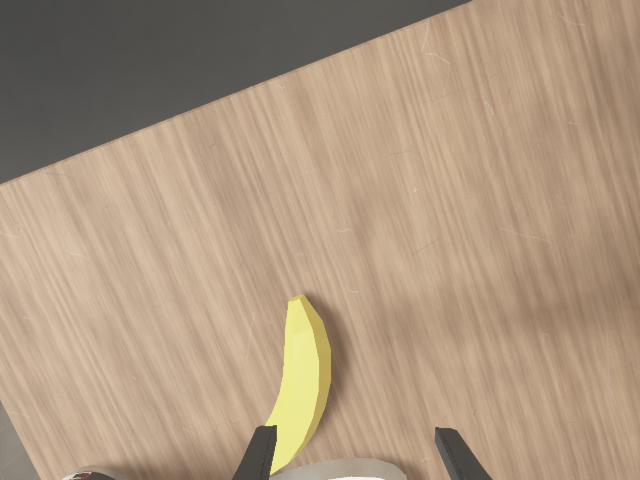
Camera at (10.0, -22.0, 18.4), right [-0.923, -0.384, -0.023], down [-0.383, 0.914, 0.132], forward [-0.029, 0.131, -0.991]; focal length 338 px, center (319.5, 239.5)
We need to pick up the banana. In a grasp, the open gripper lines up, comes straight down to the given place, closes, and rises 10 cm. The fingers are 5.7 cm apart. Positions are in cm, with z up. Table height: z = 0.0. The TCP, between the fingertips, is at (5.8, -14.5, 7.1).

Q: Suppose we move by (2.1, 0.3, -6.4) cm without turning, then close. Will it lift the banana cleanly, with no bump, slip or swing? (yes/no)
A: yes

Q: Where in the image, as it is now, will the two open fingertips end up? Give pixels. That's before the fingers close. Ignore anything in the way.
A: (256, 342) and (359, 343)

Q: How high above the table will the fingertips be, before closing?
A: 0.8 cm

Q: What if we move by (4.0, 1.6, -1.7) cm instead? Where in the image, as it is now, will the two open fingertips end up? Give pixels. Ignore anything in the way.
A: (180, 401) and (317, 402)

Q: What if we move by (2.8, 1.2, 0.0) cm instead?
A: (194, 432) and (349, 434)

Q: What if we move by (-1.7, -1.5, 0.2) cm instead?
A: (336, 418) and (498, 420)

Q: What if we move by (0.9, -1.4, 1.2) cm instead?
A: (261, 411) and (438, 413)
